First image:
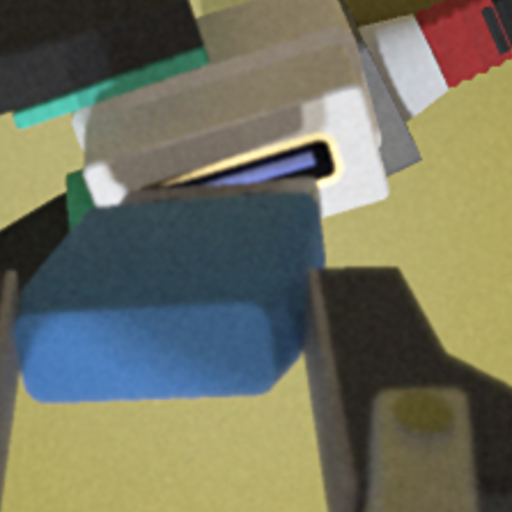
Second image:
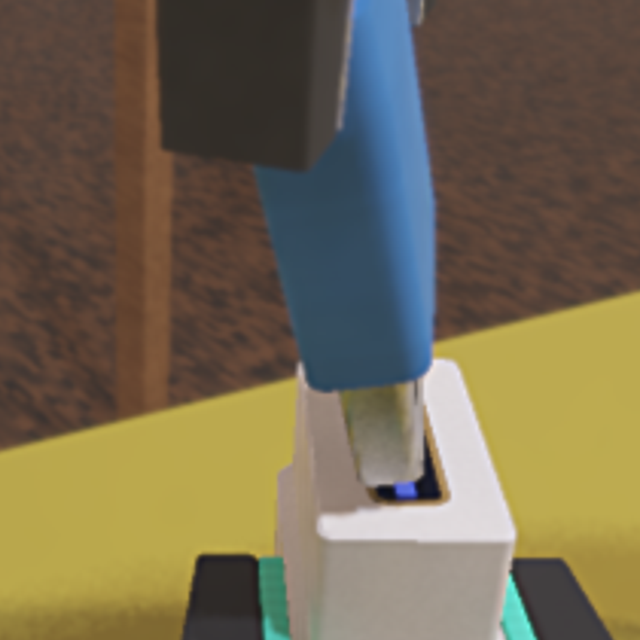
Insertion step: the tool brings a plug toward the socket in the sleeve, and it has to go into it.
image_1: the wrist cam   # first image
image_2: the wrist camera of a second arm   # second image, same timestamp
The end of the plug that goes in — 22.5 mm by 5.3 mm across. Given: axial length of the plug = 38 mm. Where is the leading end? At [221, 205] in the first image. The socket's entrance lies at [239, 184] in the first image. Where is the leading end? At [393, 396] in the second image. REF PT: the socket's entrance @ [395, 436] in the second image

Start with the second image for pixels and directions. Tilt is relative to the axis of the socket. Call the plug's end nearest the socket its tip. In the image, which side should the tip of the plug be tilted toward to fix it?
Left
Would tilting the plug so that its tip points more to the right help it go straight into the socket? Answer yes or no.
no
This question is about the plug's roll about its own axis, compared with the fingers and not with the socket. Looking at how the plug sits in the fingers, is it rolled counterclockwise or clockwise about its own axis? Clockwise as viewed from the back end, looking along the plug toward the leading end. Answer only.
Counterclockwise
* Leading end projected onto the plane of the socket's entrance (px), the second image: [388, 448]
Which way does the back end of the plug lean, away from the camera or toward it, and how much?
Toward the camera, 14 degrees.
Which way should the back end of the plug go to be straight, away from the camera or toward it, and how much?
Away from the camera, 14 degrees.
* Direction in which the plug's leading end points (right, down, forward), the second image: [0.25, 0.67, 0.70]
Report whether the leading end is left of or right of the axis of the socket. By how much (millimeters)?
Left, 0.5 mm
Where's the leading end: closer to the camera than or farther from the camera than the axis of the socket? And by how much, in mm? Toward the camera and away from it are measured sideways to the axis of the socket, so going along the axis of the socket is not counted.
Closer, 2.4 mm
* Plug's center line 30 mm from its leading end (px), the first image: [162, 317]
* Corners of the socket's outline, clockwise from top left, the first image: [138, 193], [327, 135], [339, 175], [153, 231]
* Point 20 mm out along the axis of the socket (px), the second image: [419, 217]
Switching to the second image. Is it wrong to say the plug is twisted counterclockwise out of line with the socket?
Yes
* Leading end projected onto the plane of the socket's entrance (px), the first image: [218, 183]
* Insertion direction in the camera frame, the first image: [-0.08, -0.50, 0.86]
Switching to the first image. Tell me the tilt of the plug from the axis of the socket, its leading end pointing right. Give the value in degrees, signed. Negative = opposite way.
13
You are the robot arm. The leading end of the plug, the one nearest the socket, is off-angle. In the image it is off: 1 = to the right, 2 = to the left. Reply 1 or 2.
1
